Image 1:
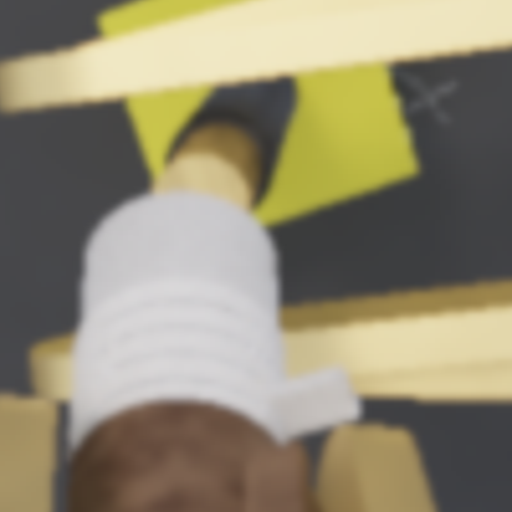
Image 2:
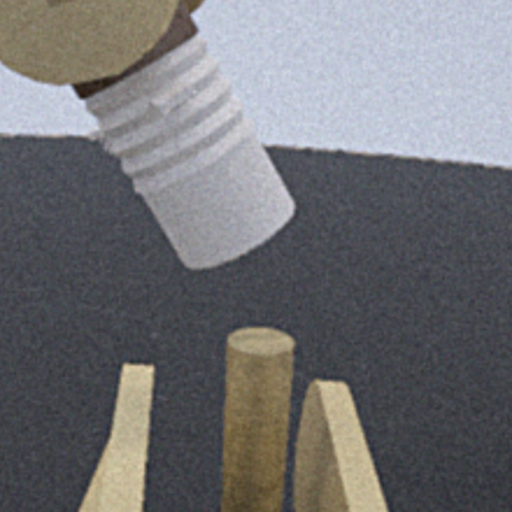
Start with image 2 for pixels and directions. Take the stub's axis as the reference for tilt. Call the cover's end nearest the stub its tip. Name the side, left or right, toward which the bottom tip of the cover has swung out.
right
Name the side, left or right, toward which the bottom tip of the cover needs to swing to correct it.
left
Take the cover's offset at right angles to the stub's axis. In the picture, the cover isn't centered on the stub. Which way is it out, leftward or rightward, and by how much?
Leftward, 3.0 mm
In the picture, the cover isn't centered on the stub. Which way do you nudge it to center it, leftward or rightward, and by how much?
Rightward, 3.0 mm
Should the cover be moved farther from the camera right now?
No
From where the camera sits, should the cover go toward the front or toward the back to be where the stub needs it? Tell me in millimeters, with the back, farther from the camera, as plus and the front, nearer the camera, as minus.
-0.7 mm
